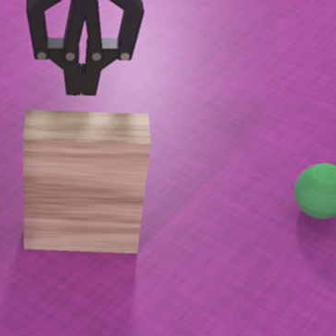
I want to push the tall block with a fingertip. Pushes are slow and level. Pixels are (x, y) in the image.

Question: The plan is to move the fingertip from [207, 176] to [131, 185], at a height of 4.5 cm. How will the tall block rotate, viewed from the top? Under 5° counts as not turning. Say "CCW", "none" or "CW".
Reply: CW

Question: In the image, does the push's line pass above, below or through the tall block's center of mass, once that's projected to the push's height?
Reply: Below it

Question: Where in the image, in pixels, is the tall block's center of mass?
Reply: [83, 184]
